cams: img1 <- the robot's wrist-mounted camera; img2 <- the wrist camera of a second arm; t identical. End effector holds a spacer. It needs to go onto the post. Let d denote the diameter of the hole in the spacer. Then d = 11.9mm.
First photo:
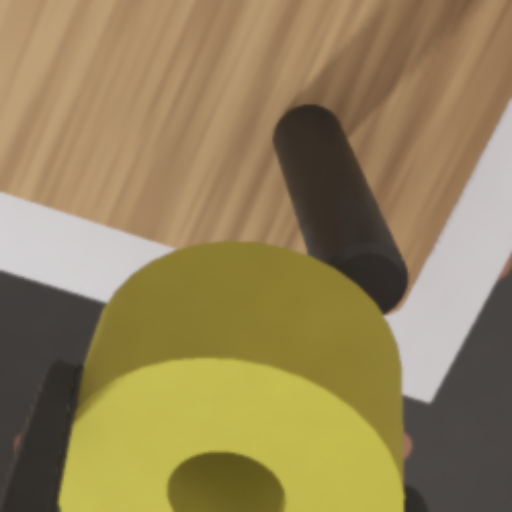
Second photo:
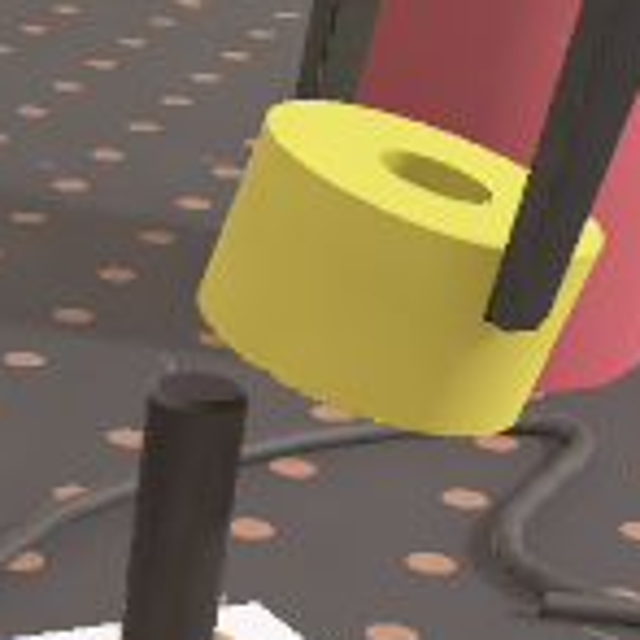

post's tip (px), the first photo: (365, 286)
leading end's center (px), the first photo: (246, 366)
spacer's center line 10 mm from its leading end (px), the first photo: (236, 432)
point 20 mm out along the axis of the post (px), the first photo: (406, 391)
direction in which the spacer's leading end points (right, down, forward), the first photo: [0.12, -0.43, 0.90]
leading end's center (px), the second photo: (357, 353)
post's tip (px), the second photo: (199, 386)
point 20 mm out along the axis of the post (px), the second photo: (225, 191)
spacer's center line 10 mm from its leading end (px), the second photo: (398, 260)
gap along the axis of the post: 6 mm
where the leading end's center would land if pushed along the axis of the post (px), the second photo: (347, 412)
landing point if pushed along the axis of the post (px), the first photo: (240, 335)

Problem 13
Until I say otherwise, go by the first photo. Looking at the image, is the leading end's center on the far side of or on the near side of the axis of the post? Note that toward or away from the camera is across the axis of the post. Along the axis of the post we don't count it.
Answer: far side

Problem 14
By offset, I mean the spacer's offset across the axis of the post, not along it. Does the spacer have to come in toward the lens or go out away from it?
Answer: in

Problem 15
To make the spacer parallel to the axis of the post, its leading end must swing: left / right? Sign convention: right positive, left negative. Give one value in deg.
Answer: -14

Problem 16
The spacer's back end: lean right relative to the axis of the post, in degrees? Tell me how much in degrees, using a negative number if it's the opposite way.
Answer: -14

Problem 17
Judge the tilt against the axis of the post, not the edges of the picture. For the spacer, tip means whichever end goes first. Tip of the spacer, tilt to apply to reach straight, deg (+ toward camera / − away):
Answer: -3°

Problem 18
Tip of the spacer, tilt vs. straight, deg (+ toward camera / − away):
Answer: 3°
